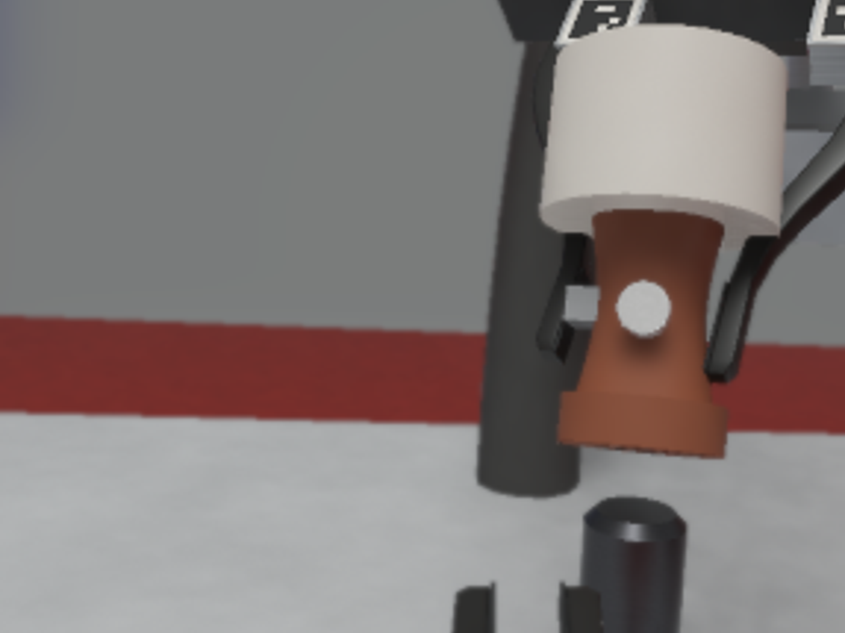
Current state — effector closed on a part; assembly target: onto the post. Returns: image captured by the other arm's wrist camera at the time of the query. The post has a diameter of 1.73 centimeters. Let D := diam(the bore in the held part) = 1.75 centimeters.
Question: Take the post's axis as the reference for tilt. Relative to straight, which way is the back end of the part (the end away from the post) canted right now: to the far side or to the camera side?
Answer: Far side
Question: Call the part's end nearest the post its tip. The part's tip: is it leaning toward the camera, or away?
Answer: toward
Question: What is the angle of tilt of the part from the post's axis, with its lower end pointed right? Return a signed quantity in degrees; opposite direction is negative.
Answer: 0
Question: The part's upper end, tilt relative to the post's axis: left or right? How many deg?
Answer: 0°
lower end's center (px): [640, 451]
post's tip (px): [636, 509]
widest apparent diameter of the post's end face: 81 px
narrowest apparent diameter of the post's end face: 27 px
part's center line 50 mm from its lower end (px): [663, 159]
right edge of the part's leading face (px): [725, 459]
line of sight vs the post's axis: 71°
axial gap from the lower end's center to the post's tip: 0.99 cm
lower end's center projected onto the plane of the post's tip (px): [636, 509]
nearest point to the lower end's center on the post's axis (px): [640, 451]
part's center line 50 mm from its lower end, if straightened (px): [662, 145]
